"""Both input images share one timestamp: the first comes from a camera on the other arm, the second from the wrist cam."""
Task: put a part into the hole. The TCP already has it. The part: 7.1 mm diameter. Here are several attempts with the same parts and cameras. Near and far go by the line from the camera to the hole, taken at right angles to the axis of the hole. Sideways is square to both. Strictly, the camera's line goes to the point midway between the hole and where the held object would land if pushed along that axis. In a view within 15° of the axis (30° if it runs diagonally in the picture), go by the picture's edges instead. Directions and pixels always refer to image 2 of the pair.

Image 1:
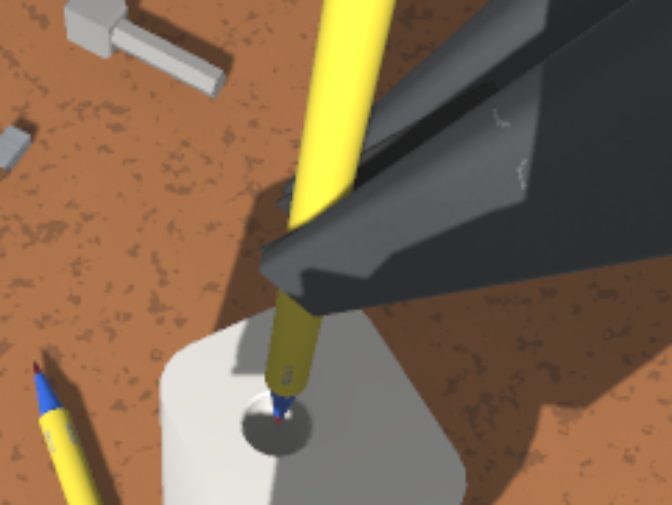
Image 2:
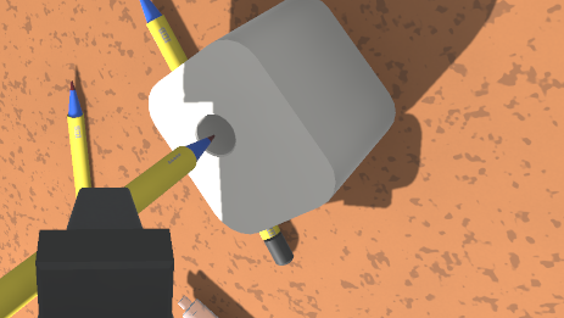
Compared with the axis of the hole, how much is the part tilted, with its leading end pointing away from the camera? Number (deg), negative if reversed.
0.0
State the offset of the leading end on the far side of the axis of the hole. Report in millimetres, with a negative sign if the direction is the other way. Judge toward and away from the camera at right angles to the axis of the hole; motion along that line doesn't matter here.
0.0
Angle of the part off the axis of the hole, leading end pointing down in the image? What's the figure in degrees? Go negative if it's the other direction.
0.0
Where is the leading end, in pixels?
[214, 136]

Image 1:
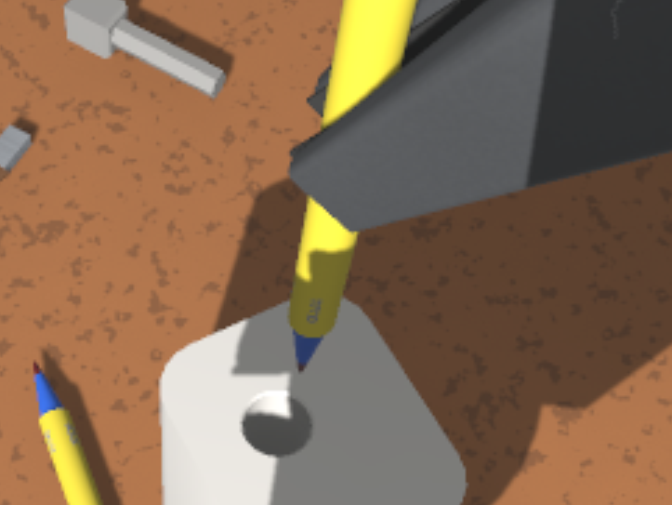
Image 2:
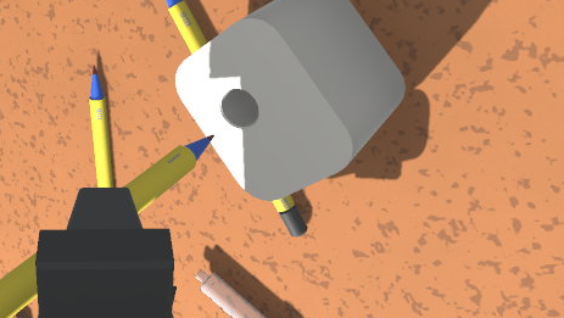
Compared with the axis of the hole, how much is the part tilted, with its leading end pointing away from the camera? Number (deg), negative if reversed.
0.0
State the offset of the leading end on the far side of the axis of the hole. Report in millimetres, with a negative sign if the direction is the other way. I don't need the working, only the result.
-1.2
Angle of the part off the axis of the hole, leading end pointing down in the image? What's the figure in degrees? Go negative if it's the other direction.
0.0
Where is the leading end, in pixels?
[213, 135]

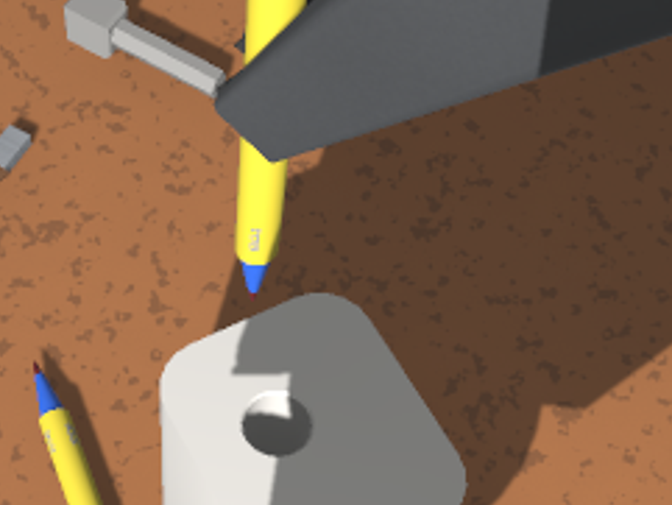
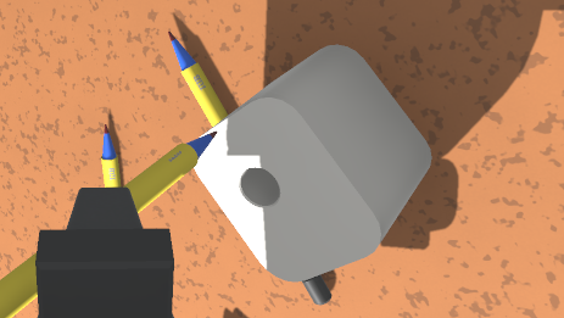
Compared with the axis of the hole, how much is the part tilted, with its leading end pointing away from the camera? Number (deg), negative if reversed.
-1.9
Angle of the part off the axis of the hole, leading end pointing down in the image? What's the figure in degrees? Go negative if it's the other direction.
-0.2
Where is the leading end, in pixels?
[216, 132]

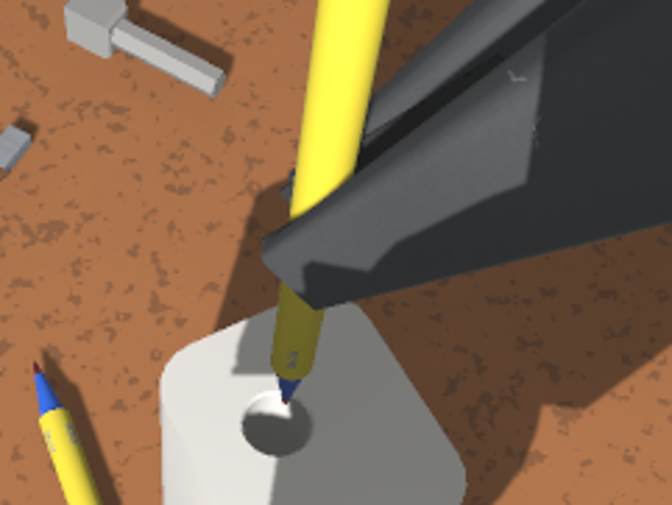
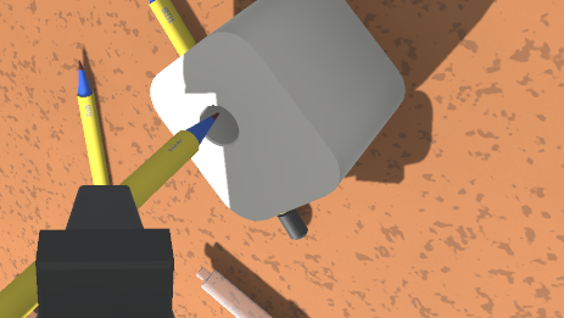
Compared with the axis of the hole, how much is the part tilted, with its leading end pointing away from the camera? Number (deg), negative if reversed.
-2.3
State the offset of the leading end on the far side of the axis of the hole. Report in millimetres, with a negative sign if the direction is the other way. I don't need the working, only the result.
-3.4
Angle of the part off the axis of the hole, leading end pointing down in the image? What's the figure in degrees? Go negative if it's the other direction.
-1.2
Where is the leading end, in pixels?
[218, 113]

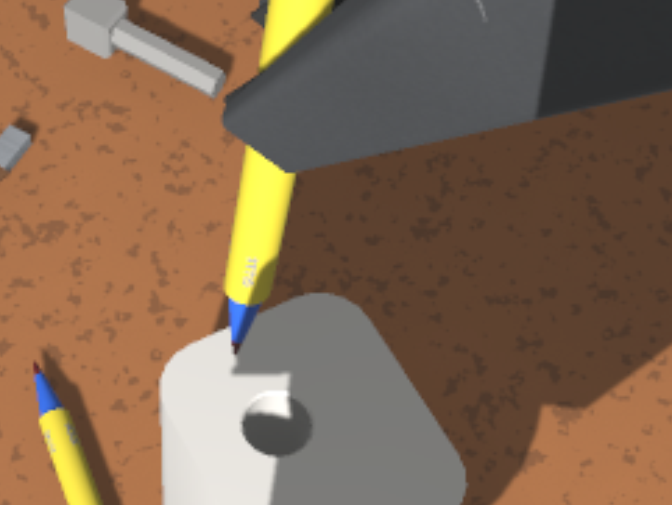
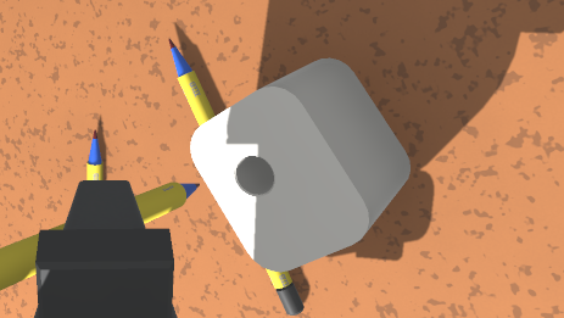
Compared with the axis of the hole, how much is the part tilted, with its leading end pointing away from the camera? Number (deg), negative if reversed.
+7.7
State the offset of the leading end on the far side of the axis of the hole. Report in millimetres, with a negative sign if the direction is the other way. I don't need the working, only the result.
+5.7
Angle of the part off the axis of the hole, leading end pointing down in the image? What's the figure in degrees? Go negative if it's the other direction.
+4.5
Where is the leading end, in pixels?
[198, 184]
